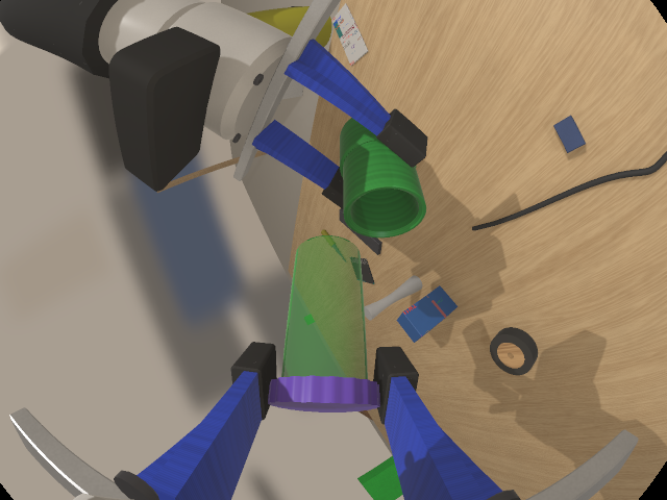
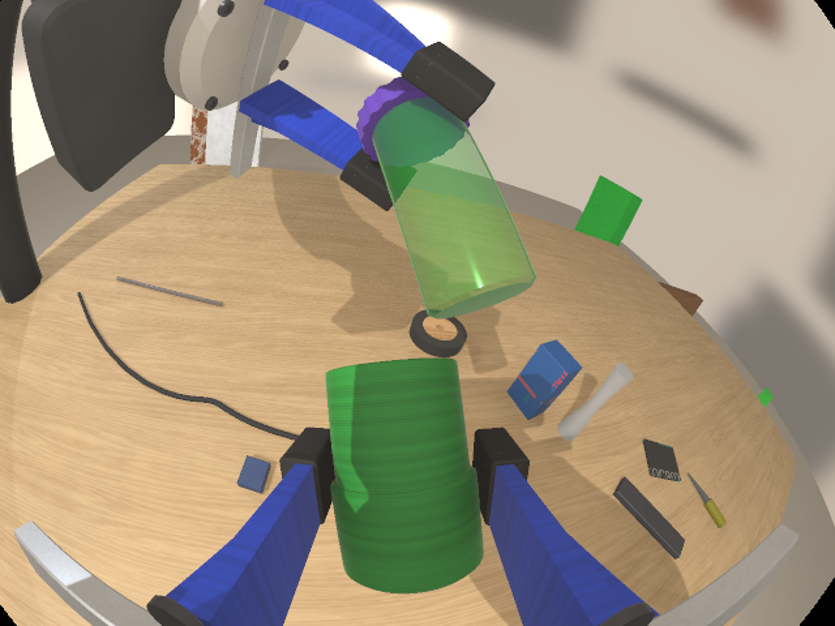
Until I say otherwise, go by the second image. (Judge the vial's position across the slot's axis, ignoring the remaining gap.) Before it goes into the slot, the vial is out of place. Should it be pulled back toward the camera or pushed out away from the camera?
Pushed out
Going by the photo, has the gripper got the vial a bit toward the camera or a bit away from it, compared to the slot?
A bit toward the camera, 10.6 mm.
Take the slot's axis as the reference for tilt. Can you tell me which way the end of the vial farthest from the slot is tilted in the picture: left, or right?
Left
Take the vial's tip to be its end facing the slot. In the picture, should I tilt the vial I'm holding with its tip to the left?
Yes
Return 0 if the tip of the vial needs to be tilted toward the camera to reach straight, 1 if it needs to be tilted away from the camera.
0
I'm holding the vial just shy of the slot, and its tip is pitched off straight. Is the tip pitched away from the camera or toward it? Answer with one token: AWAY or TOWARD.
AWAY
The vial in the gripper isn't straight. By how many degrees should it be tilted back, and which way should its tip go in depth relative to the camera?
6.2°, tip toward the camera
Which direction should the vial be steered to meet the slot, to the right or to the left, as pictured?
It should be steered to the left.
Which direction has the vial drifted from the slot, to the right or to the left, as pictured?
It has drifted to the right.
